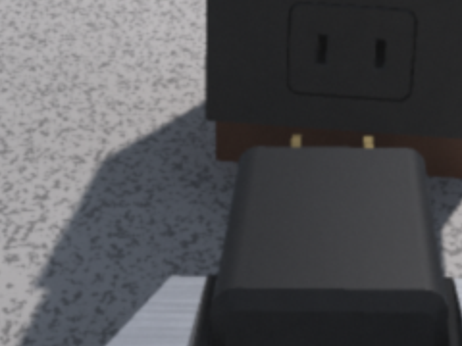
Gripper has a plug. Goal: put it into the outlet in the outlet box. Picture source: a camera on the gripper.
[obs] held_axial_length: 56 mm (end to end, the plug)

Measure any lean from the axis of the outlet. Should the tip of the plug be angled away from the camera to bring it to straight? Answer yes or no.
no
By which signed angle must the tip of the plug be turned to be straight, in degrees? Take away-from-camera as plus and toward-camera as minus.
-3°
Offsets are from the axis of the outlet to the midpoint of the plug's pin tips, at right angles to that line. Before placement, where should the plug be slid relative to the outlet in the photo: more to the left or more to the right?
It should be slid more to the right.
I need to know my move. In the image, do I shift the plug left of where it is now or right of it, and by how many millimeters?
Right of it, 1 mm
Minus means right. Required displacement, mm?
-1 mm
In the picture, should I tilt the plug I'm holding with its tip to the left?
No
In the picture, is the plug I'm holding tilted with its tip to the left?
Yes
